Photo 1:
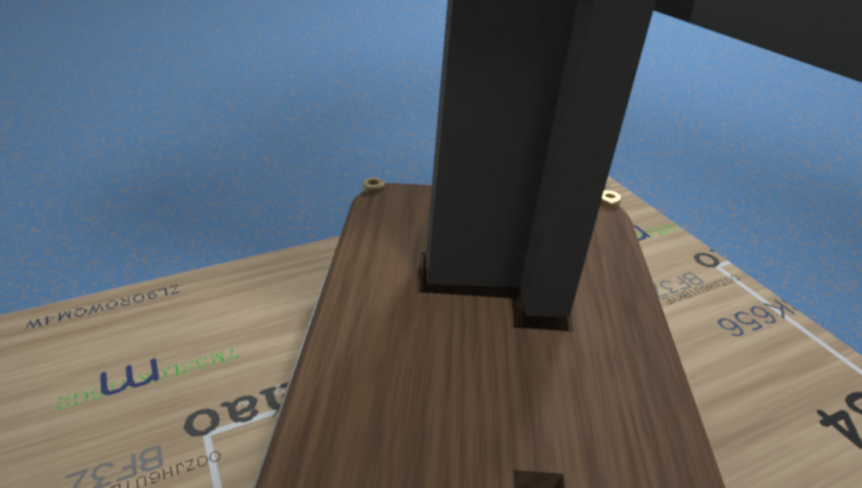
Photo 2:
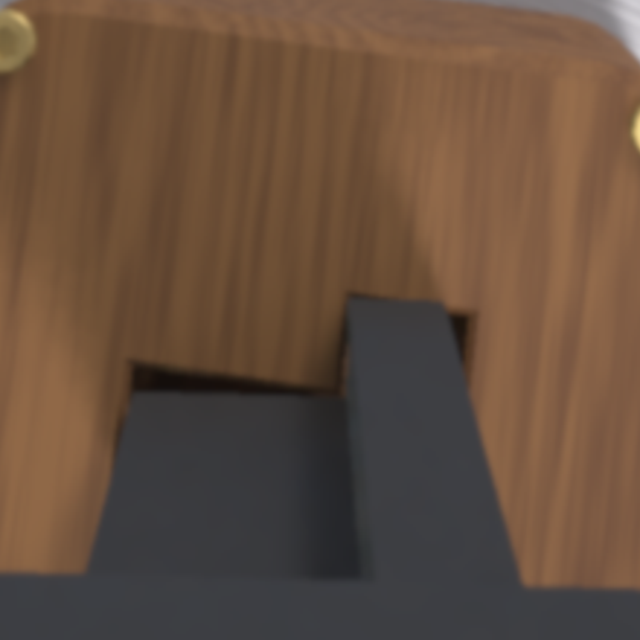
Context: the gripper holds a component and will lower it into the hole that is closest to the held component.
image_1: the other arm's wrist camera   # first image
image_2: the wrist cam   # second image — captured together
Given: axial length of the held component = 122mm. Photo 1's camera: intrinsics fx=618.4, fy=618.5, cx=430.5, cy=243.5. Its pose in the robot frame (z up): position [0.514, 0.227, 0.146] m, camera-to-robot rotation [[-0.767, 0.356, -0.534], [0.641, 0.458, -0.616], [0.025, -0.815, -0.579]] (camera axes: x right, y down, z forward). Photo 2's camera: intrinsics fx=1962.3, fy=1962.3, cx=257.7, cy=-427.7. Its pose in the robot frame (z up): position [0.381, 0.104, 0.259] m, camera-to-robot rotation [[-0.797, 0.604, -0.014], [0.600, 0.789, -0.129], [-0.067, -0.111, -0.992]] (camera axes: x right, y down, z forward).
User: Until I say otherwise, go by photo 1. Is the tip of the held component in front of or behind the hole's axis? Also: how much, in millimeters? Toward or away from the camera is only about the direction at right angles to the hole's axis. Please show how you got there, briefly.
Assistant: Photo 1: leading end at (491, 270), hole at (491, 275)
Photo 2: leading end at (286, 457), hole at (285, 463)
Let g be the gap along the axis, d the offset away from photo 1's camera, and s the offset to the right in photo 1
s ≈ 0.0 mm
In photo 1 it looks 1.3 mm out along the axis: 0.79 g + 0.62 d = 1.3
In photo 2 it looks -0.6 mm out along the axis: 0.31 g - 0.95 d + 0.03 s = -0.6
Solving: g = 0.9 mm, d = 0.9 mm
So: Behind, 0.9 mm
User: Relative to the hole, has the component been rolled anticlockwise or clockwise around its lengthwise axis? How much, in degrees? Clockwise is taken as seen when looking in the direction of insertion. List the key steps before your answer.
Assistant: Across its leading end, its midline runs from (426, 267) to (556, 272)
Matched to the hole, that would run from (426, 263) to (557, 277)
So it's rolled about 6° anticlockwise
So: Anticlockwise, 6 degrees
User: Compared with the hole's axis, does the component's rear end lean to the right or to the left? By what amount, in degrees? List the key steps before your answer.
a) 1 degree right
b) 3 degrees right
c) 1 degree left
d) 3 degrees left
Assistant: Leading end at (491, 270)
50 mm back along its center line: (526, 60)
If it were straight, that would be at (513, 59)
The difference has a component of 12.7 px to the right
At about 5.37 px/mm, that's 12.7 / 5.37 = 2.4 mm
Its rear end leans asin(2.4 / 50) = 3° that way, so its leading end points to the left
So: b
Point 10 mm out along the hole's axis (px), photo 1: (494, 241)
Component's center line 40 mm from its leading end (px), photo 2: (284, 631)
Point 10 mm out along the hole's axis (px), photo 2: (280, 499)
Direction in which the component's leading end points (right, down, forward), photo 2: [0.02, 0.11, 0.99]
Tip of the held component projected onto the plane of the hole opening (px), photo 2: (287, 454)
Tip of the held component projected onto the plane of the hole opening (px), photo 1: (491, 273)
